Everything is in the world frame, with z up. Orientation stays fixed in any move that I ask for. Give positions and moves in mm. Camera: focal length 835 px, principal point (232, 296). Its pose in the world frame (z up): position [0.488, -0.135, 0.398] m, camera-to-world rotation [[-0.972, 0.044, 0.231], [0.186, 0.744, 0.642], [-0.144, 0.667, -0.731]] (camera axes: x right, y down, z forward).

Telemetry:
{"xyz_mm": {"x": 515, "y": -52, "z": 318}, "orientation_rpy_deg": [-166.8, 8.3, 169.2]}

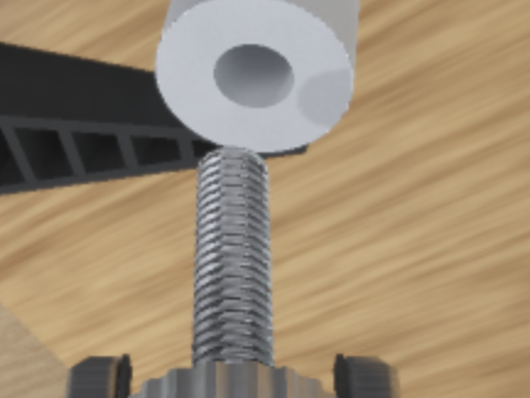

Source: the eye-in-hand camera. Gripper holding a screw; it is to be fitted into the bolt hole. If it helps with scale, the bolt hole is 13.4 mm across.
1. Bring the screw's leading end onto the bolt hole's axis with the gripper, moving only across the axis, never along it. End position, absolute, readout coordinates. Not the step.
{"x": 511, "y": -60, "z": 320}

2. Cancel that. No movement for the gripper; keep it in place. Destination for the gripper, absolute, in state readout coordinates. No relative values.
{"x": 515, "y": -52, "z": 318}
